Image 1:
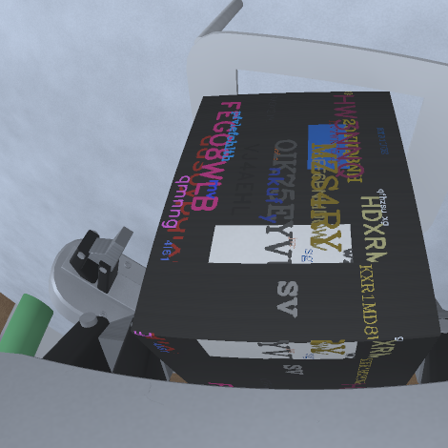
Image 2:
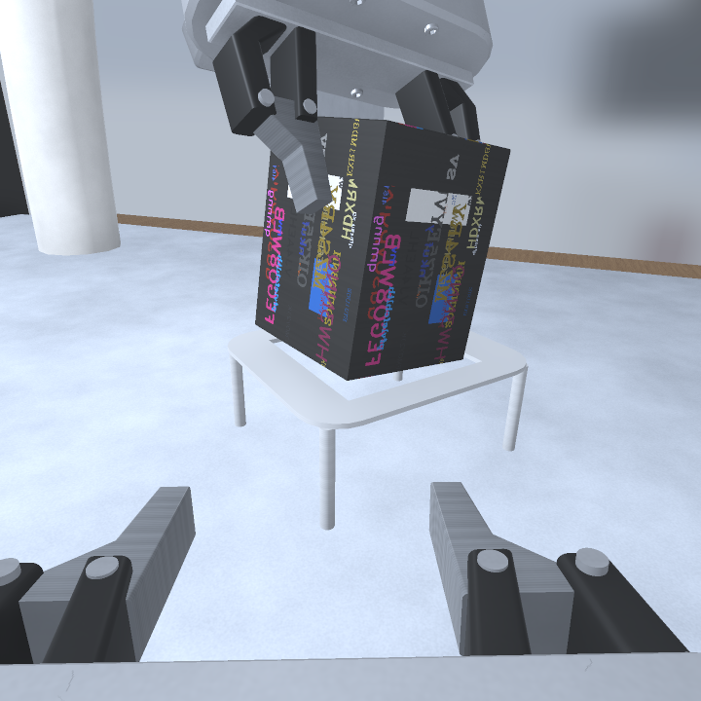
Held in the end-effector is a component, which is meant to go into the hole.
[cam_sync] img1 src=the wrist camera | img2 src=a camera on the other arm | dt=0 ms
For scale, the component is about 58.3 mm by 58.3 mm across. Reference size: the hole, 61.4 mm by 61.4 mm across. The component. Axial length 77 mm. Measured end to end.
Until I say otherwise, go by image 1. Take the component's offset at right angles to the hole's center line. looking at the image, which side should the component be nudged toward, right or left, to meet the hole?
right
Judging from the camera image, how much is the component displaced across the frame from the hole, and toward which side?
6.8 mm toward the left
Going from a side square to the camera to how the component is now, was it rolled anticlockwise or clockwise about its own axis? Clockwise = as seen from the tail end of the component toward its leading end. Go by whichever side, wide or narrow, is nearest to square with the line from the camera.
Anticlockwise
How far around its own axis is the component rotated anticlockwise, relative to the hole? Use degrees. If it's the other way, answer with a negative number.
6
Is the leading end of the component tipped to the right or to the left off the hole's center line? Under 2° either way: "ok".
Left
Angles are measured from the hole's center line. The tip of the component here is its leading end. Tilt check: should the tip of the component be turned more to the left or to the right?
right
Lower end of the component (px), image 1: (299, 160)
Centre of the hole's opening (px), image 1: (320, 153)
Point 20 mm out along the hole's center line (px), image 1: (312, 193)
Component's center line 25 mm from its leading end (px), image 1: (297, 215)
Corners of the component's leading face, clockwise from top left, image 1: (203, 95), (389, 91), (374, 211), (233, 213)
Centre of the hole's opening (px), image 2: (371, 350)
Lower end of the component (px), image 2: (357, 342)
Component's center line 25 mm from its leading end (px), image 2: (367, 279)
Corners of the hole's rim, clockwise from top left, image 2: (268, 340), (387, 315), (482, 361), (348, 400)
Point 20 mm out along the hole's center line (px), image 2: (373, 302)
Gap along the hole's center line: 5.0 mm
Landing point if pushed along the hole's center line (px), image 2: (357, 354)
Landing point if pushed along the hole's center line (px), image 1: (302, 151)
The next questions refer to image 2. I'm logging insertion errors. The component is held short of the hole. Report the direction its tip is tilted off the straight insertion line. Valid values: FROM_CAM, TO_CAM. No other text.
TO_CAM
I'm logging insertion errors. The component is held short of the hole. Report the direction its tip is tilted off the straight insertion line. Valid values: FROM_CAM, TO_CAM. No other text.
TO_CAM
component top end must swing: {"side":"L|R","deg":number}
{"side":"L","deg":7}
